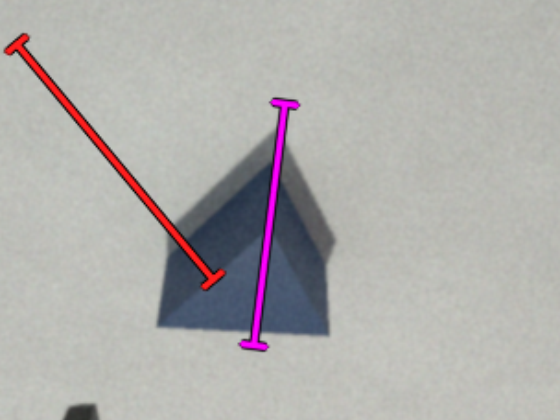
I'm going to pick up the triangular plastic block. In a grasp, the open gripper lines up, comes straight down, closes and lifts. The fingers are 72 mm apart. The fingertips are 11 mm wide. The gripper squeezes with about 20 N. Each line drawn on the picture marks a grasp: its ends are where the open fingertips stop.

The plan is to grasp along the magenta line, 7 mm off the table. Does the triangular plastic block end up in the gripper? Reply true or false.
true
